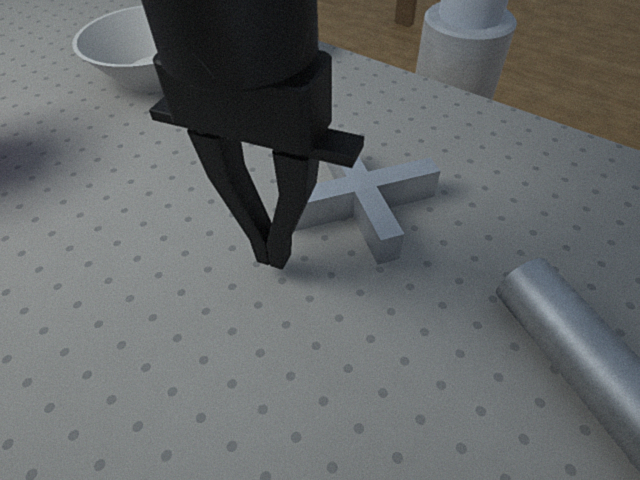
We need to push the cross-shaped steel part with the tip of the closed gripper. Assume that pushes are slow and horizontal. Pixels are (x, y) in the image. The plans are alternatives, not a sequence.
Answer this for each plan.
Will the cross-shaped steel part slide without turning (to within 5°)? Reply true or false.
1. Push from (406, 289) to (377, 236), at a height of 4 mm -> true
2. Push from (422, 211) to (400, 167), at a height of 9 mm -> false
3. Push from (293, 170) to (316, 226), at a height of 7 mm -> false
